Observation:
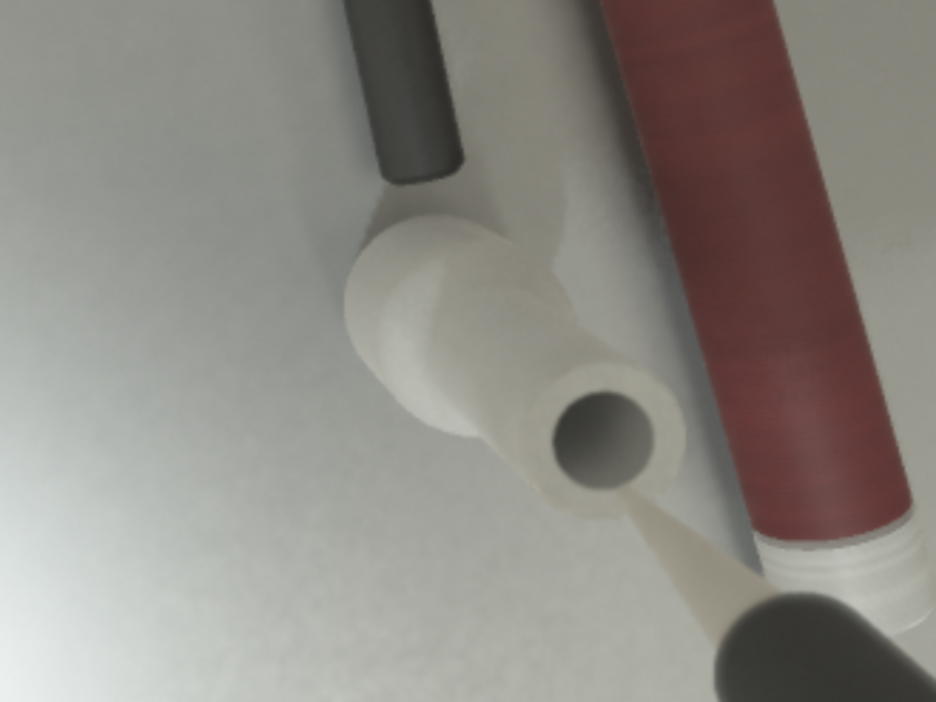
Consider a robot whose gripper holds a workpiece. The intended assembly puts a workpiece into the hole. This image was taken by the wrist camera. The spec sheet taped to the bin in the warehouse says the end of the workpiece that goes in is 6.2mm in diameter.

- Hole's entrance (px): (603, 440)
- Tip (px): (624, 493)
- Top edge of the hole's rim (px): (604, 391)
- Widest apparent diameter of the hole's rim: 103 px
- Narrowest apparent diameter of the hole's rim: 98 px
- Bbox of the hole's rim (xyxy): [552, 391, 654, 490]
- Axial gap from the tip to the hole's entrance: 13 mm
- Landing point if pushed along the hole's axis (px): (569, 445)

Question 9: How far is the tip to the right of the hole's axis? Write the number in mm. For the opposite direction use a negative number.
-3

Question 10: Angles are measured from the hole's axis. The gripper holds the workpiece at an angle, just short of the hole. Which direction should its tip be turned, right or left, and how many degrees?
Left, 2 degrees

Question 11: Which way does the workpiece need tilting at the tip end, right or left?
Left

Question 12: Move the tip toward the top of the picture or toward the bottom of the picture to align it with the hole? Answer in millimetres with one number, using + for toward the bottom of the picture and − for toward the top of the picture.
0

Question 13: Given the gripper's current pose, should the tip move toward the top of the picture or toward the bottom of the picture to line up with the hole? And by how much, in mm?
0 mm

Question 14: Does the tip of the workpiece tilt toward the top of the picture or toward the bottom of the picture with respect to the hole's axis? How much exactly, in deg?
1° up
